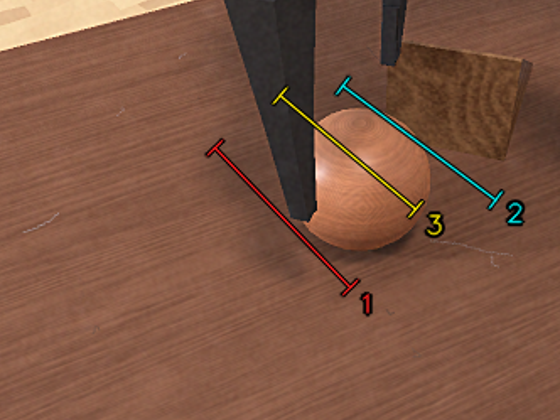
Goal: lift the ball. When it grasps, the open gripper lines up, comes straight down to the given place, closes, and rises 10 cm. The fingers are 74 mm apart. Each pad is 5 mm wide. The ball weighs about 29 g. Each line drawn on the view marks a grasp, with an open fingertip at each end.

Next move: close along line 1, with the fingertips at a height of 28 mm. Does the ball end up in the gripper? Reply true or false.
false
